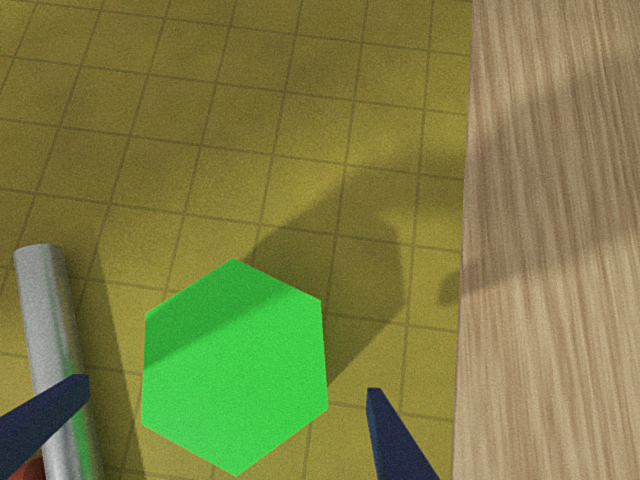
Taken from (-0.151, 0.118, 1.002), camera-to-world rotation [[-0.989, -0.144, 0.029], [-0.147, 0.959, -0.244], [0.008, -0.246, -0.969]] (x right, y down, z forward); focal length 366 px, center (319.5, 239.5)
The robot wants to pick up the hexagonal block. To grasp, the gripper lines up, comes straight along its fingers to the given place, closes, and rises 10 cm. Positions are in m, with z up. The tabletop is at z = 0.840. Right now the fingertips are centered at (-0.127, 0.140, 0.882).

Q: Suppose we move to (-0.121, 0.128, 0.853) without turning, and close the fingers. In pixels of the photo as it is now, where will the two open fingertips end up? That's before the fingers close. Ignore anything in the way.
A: (127, 342) and (345, 352)

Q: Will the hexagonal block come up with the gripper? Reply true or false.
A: true

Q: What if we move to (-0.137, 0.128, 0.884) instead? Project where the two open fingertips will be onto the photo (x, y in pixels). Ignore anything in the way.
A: (129, 353) and (404, 365)

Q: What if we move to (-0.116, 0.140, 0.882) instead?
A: (56, 380) and (332, 393)
